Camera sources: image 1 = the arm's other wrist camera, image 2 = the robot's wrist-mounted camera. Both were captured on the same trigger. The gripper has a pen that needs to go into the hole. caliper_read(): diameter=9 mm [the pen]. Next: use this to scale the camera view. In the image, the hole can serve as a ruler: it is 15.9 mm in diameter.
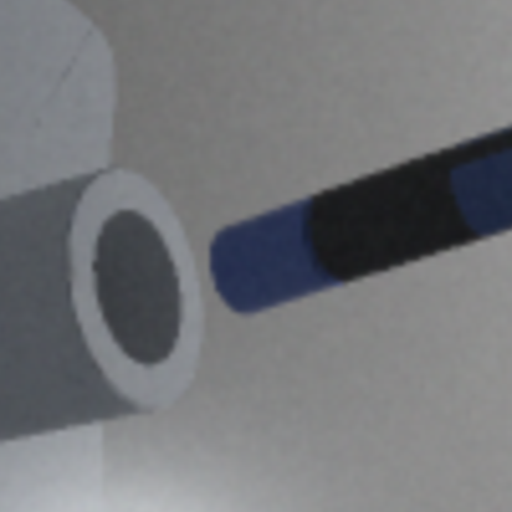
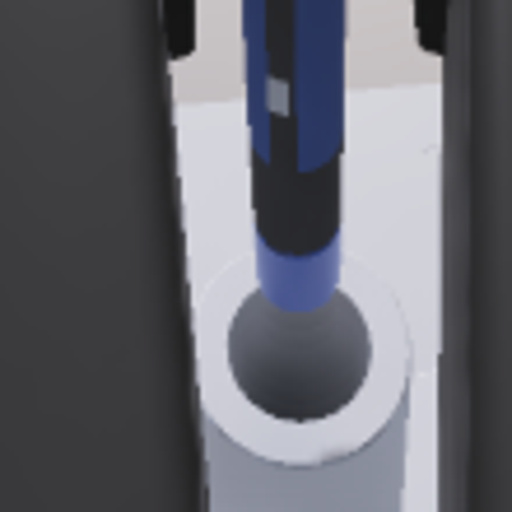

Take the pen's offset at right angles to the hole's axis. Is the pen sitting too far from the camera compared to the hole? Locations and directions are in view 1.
Yes
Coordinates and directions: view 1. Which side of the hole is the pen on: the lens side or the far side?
the far side
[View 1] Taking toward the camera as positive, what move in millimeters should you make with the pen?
1.5 mm
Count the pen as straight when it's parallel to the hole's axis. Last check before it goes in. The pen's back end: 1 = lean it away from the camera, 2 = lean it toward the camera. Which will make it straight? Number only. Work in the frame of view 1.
1
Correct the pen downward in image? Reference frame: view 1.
No
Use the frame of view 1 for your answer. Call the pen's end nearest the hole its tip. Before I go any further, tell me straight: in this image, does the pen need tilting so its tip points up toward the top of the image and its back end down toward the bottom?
Yes
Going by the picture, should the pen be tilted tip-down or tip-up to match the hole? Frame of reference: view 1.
tip-up
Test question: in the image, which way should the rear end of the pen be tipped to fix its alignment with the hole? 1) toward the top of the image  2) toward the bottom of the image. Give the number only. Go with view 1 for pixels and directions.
2
